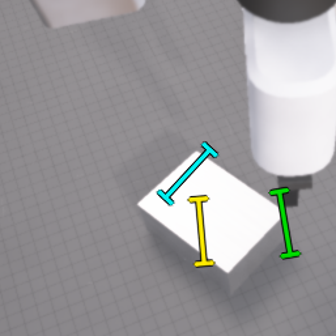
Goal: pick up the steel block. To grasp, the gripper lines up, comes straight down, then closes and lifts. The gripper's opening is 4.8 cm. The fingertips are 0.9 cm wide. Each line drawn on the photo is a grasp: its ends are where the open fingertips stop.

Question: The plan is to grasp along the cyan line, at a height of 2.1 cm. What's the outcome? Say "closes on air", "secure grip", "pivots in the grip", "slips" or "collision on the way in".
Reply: collision on the way in
